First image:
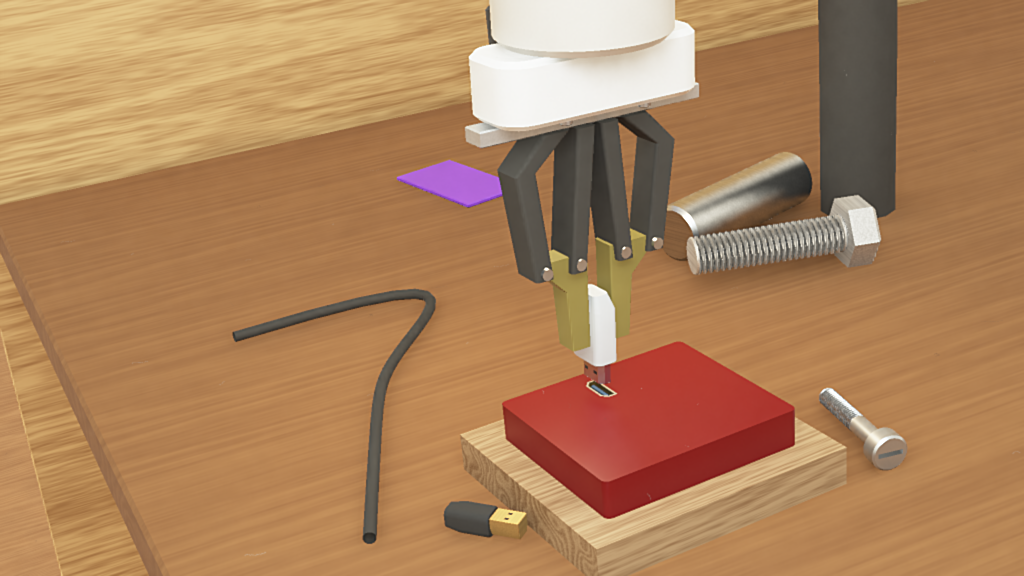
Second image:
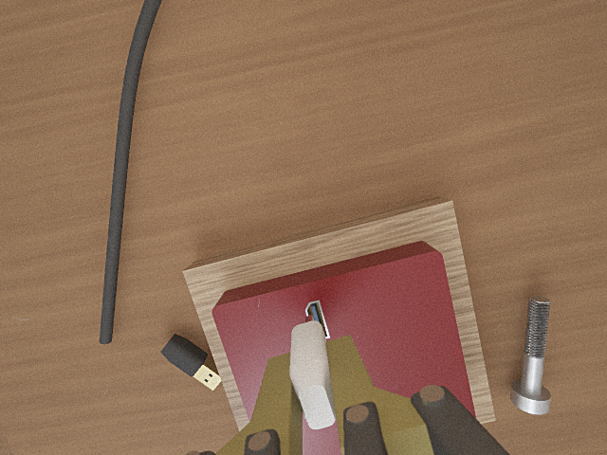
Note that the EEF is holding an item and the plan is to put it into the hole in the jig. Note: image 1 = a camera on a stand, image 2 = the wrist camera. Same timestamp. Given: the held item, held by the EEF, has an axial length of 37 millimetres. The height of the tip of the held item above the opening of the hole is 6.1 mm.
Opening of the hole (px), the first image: (599, 388)
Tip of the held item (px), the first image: (595, 377)
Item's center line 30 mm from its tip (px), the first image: (593, 308)
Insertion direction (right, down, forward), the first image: [0.09, 0.91, 0.40]
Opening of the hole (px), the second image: (316, 321)
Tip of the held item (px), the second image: (311, 333)
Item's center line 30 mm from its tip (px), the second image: (315, 388)
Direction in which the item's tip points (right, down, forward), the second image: [-0.01, -0.18, 0.98]
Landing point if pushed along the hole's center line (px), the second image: (311, 325)
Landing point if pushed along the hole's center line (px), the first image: (596, 391)

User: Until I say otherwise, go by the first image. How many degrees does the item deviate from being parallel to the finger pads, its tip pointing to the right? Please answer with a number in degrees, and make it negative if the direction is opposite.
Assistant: 0.0

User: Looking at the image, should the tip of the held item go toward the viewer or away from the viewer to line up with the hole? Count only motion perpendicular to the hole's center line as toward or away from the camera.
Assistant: Away

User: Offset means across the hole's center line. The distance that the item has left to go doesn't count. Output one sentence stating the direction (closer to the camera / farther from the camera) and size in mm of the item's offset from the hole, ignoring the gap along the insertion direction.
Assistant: The item is 2.2 mm closer to the camera.

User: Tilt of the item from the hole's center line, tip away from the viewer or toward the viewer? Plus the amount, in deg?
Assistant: Toward, 1.1 degrees

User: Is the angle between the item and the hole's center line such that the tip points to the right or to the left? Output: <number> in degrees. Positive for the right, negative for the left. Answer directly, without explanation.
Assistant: -1.8

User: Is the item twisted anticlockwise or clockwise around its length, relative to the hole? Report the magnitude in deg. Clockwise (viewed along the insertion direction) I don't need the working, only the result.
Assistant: Anticlockwise, 1.8 degrees

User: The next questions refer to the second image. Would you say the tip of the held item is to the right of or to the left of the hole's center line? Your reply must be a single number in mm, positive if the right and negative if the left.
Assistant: -1.8

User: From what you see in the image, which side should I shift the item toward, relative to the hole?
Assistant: The right
